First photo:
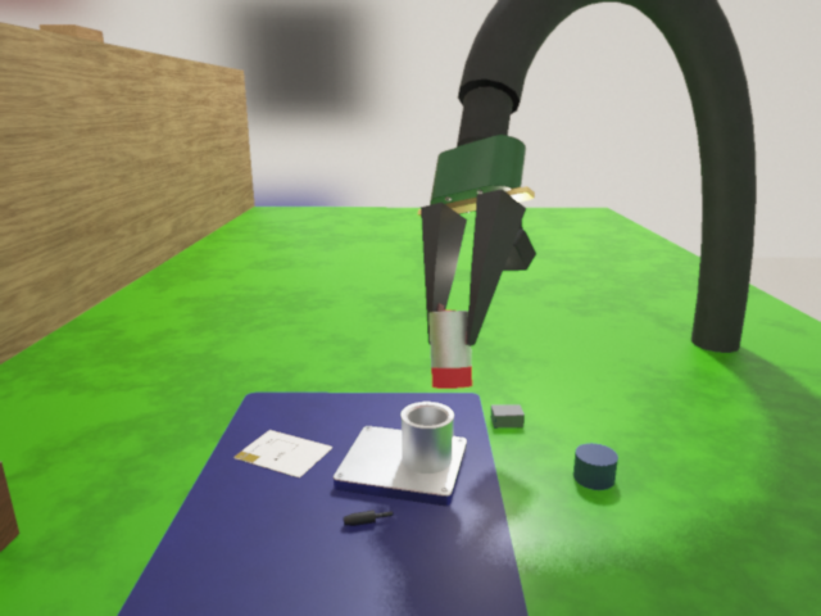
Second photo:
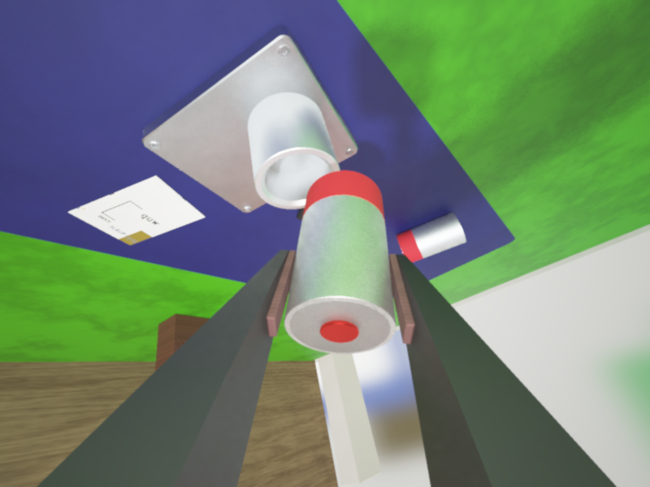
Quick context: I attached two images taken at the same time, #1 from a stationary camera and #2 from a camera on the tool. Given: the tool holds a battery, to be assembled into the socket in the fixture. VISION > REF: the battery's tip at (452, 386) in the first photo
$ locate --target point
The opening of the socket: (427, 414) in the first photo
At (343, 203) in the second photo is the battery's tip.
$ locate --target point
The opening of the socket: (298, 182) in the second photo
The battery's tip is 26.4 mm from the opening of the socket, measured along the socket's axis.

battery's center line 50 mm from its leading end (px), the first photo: (449, 325)
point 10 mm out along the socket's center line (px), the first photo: (427, 403)
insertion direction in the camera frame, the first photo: [0.00, 0.95, 0.32]
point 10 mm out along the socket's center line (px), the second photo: (302, 197)
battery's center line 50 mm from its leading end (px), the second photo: (340, 298)
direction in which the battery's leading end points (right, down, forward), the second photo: [0.07, -0.71, 0.70]
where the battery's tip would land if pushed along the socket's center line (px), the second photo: (330, 160)
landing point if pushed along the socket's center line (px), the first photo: (451, 416)
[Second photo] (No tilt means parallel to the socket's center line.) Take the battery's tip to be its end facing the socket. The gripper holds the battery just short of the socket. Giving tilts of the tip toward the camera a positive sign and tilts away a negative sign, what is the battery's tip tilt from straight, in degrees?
-16°
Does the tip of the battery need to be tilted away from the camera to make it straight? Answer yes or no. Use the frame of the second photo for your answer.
no
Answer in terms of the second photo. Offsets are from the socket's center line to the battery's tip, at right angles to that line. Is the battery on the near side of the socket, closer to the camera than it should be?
Yes
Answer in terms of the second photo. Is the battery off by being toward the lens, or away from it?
Toward the lens, 9 mm.
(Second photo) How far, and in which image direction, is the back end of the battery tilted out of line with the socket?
13° to the left
